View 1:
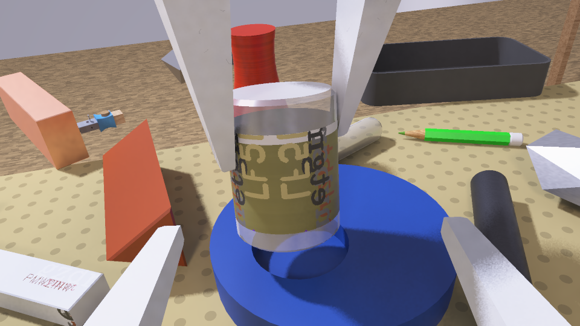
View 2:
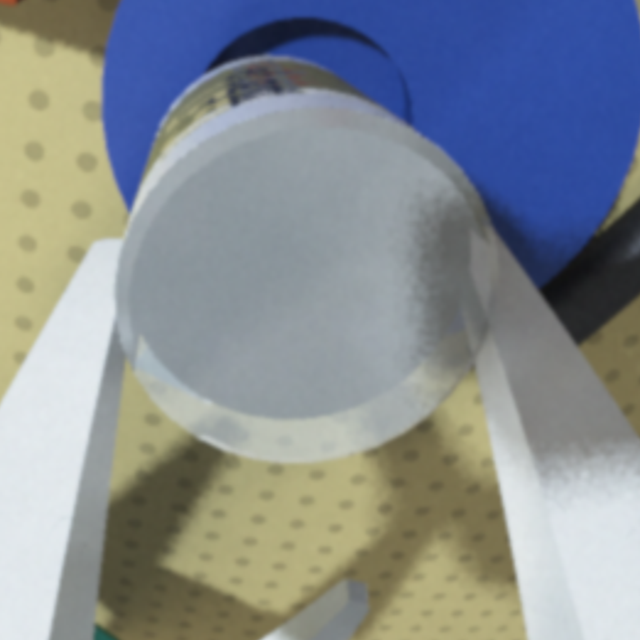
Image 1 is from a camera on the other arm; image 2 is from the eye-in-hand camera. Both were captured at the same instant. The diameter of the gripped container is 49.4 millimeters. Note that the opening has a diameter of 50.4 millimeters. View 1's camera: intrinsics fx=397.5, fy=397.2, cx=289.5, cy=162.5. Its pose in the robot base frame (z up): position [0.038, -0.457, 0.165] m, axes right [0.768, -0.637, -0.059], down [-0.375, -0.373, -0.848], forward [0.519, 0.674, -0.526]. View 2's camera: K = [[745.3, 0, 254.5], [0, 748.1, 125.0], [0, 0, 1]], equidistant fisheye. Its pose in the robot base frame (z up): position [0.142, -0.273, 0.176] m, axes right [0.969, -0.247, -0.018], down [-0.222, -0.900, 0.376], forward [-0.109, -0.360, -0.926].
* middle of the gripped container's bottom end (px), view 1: [288, 226]
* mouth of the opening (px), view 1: [300, 241]
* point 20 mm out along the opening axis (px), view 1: [298, 211]
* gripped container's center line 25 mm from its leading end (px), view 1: [285, 178]
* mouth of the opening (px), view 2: [302, 126]
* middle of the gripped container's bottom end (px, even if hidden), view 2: [269, 174]
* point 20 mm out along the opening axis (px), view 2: [306, 164]
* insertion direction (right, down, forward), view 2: [0.02, -0.38, 0.93]
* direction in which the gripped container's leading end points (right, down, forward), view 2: [-0.07, -0.19, 0.98]
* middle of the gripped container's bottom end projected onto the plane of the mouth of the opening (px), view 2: [269, 142]
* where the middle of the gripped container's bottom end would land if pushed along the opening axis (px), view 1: [290, 251]
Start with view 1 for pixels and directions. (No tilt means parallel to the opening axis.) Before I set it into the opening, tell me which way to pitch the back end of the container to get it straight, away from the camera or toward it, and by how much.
Toward the camera by 12°
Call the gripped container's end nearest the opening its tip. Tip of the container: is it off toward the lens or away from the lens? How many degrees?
Toward the lens, 12°
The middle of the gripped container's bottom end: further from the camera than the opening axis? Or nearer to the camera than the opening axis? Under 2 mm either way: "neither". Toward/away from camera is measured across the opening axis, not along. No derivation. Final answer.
nearer
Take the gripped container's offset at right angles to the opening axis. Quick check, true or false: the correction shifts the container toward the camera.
False
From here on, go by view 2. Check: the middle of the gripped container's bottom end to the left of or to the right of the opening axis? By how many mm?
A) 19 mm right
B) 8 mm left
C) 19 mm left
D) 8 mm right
B
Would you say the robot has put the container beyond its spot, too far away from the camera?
Yes
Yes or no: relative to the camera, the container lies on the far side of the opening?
Yes
